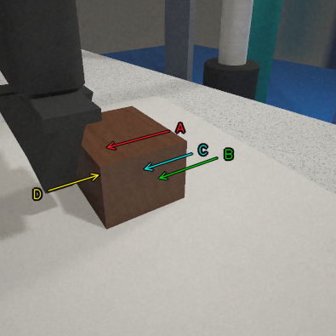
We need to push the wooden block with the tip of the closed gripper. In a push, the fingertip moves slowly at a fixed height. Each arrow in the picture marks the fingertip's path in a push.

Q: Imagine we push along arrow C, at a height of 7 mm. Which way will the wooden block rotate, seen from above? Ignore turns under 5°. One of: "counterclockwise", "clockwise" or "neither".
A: neither
